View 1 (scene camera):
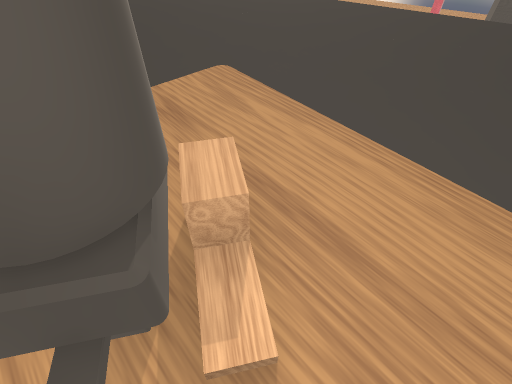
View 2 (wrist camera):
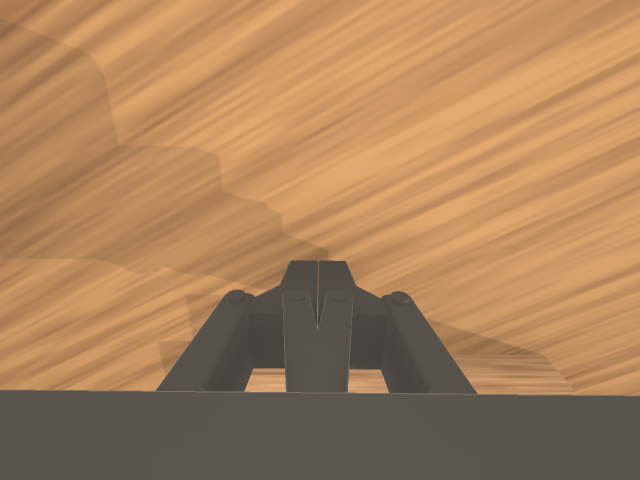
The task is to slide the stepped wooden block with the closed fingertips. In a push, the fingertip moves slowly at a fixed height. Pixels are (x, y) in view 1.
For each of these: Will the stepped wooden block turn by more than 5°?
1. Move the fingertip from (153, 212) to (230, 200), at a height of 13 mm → Yes.
